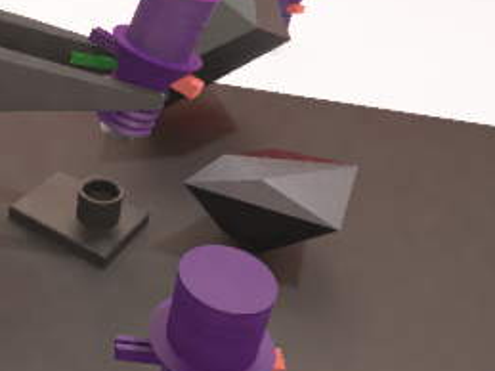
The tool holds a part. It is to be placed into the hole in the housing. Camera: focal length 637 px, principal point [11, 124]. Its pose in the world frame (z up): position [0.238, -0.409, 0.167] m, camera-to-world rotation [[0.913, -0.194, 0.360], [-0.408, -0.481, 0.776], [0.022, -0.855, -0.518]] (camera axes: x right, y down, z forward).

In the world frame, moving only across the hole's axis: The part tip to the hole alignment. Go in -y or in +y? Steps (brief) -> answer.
Move right ≈ -3.4 mm, along [0.81, -0.58, 0.00]
Move away from the camera ≈ 0.1 mm, along [0.58, 0.81, 0.00]
y: -3.4 × -0.58 + 0.1 × 0.81 = 2.1 mm
=> +y
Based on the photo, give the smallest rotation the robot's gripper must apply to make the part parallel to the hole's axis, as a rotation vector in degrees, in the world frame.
[-7, -14, 0]
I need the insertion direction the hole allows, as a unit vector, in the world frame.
[0.00, 0.00, -1.00]
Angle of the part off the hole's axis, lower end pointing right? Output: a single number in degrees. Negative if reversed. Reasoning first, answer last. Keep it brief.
Lower end at [117, 133]
50 mm back along its center line: [175, 7]
If it were straight, that would be at [134, 0]
The difference has a component of 42.0 px right
At about 3.17 px/mm, that's 42.0 / 3.17 = 13.2 mm
Its top leans asin(13.2 / 50) = 15° that way, so its lower end points left
=> -15
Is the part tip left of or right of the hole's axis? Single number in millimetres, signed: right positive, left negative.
3.4
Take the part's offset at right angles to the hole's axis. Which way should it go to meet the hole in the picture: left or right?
Left
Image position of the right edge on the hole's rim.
[118, 191]
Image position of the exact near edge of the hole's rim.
[99, 199]
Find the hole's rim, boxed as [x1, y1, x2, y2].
[83, 179, 118, 200]
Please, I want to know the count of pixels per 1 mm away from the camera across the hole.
1.6
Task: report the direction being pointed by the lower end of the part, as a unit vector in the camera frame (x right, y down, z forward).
[-0.29, 0.82, 0.50]
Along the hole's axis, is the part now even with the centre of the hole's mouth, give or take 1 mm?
No
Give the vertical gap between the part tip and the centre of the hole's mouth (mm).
26.1 mm
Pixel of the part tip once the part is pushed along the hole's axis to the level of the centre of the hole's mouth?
[110, 190]
